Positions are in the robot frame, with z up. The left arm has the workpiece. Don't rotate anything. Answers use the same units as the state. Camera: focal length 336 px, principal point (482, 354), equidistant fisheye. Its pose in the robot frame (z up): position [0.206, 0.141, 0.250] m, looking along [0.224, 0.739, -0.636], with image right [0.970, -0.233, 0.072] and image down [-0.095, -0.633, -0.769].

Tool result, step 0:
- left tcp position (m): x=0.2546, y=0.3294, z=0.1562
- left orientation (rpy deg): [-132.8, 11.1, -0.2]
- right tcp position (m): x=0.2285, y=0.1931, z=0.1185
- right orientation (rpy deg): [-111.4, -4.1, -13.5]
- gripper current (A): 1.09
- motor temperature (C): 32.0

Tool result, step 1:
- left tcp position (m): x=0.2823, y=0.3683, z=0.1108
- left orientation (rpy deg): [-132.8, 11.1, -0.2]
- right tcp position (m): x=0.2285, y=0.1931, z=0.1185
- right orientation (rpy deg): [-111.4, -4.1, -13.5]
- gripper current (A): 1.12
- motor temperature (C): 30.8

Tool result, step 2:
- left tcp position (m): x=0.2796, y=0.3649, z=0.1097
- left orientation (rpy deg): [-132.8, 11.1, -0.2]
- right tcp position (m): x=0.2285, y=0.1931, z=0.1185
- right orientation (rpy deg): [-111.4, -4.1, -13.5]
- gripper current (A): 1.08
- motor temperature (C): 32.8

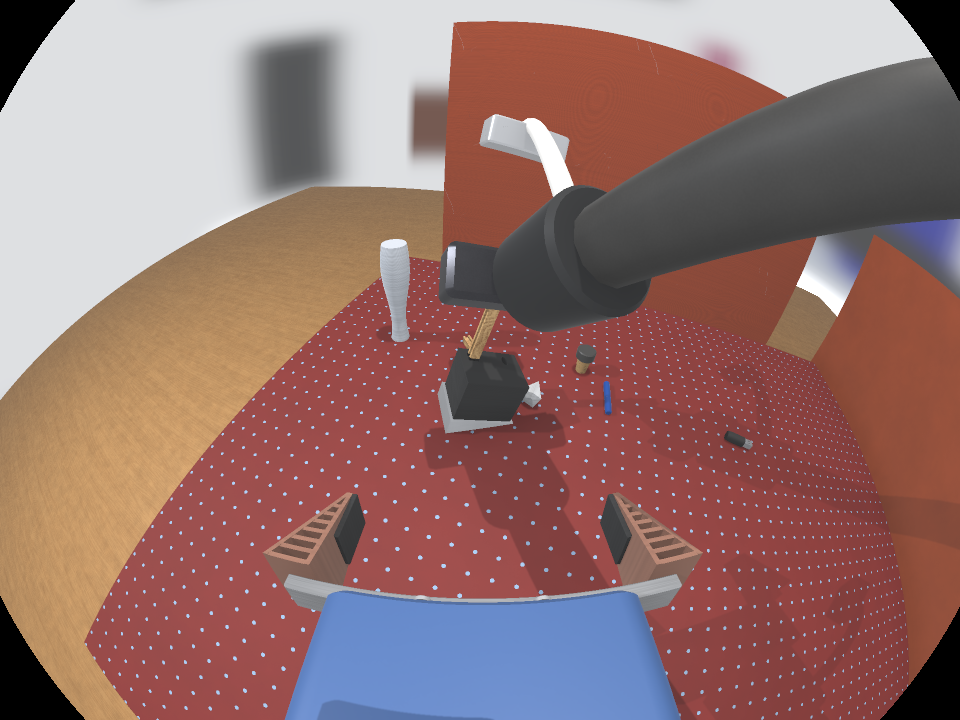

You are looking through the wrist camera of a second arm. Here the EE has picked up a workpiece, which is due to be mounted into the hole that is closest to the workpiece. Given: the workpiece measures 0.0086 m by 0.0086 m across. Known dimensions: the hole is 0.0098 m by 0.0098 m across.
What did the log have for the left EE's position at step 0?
x=0.2546, y=0.3294, z=0.1562
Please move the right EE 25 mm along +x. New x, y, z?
x=0.2535, y=0.1931, z=0.1185
